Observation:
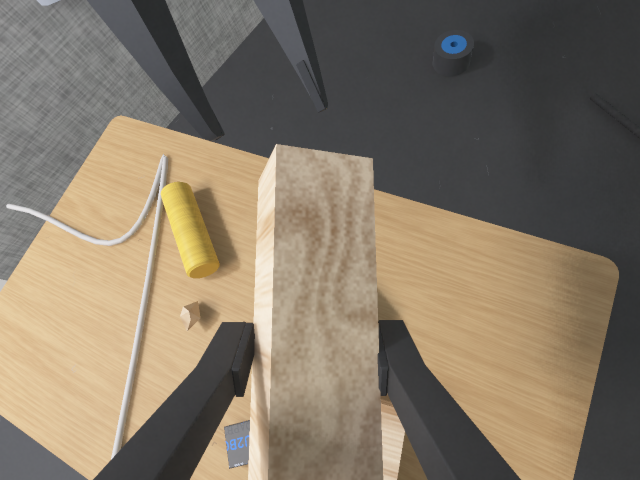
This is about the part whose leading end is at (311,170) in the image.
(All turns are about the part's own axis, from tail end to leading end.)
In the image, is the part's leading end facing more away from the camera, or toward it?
away
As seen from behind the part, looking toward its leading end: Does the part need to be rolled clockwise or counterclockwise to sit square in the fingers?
counterclockwise
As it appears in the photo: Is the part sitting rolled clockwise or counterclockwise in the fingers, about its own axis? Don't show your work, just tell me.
clockwise
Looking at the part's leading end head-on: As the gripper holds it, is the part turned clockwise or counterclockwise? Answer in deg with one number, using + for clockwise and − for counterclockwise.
-20
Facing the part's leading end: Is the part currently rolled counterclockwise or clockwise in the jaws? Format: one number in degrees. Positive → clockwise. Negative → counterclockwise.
-20
